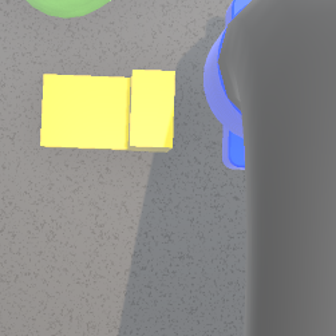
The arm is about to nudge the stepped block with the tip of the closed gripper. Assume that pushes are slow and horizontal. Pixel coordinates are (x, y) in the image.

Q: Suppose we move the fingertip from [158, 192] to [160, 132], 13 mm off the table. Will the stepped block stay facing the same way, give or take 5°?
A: No
